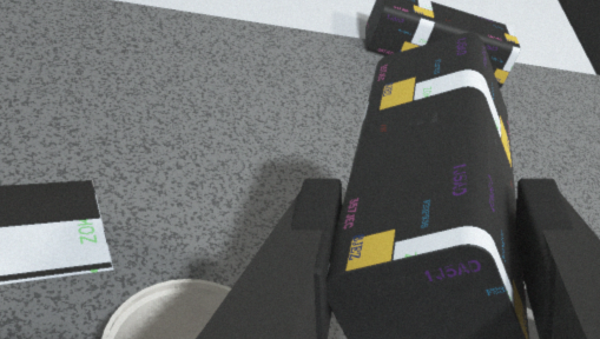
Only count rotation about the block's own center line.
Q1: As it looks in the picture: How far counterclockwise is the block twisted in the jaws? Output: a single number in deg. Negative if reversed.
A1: 20
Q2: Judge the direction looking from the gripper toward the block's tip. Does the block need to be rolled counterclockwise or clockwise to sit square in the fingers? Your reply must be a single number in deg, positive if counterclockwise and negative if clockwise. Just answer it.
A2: -20
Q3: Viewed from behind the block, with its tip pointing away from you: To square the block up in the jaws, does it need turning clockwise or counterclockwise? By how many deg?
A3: clockwise, 20°
